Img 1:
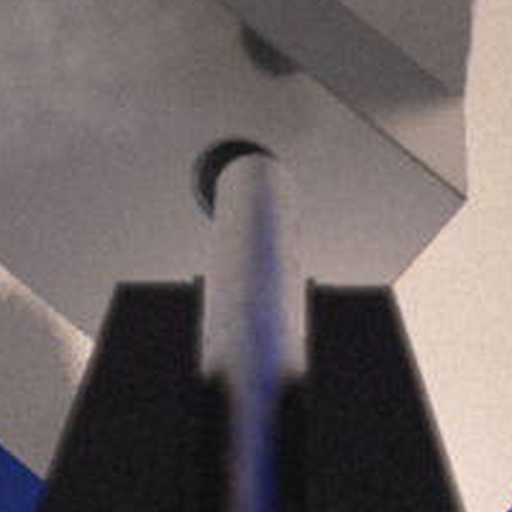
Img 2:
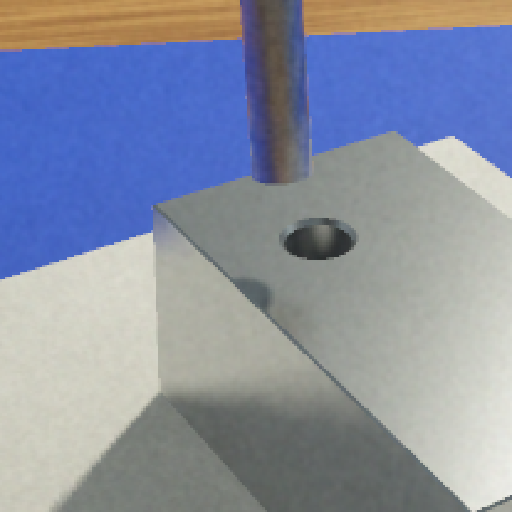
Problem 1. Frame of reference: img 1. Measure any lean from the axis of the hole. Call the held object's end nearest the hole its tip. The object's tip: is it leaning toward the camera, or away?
toward
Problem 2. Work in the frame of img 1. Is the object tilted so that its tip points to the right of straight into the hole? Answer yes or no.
no
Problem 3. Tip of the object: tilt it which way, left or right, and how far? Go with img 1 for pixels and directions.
9.5° to the right
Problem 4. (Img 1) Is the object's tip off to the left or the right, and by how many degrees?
The left, 9.5°
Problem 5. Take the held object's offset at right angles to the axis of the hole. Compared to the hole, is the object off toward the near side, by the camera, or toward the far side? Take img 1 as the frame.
Toward the near side, 4.7 mm.
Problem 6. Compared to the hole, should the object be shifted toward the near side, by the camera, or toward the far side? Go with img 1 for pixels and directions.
Toward the far side, 4.7 mm.
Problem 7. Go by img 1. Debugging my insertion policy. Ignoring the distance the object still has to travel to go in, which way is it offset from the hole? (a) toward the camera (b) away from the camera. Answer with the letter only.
a
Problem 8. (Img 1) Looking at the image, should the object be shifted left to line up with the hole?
Yes
